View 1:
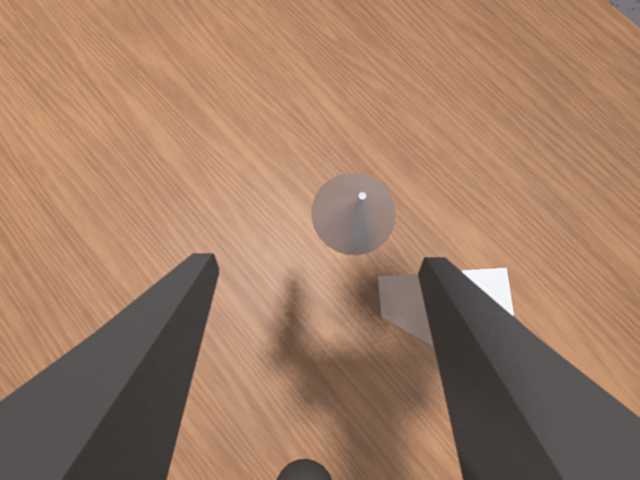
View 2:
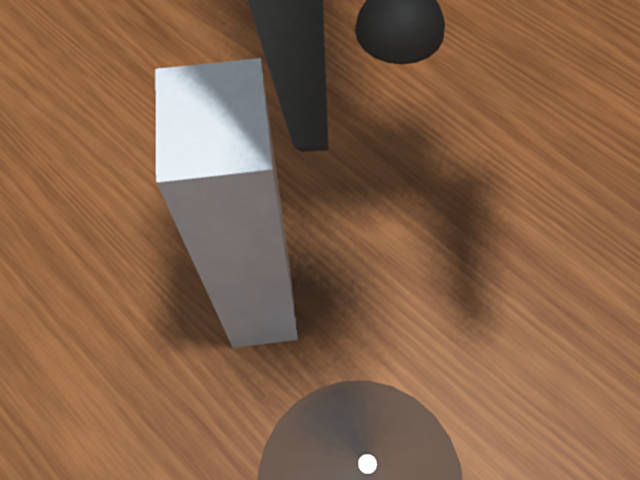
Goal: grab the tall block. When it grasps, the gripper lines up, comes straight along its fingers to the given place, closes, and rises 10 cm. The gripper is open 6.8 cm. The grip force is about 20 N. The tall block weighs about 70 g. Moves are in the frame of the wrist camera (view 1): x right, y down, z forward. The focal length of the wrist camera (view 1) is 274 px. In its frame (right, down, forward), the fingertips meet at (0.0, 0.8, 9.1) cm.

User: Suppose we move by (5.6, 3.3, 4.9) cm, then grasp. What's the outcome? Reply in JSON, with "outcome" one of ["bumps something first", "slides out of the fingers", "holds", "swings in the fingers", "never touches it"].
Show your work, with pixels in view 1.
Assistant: Open fingertips: (363, 319) and (496, 321)
Their height above the table: 6.7 cm
Way in: clear.
The fingers overlap it by 1.2 cm from their tips.
Width at the pads: 2.3 cm
Once gripped, the pads press on it head-on.
Weight: about 70 g
Center of mass: (422, 300)
The pads can hold that.
Answer: {"outcome": "holds"}

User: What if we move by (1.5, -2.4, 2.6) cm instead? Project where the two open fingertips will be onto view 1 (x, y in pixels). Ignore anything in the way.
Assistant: (275, 200) and (434, 203)

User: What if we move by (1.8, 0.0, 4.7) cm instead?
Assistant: (288, 254) and (422, 256)

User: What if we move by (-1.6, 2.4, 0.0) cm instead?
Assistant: (167, 332) and (371, 336)
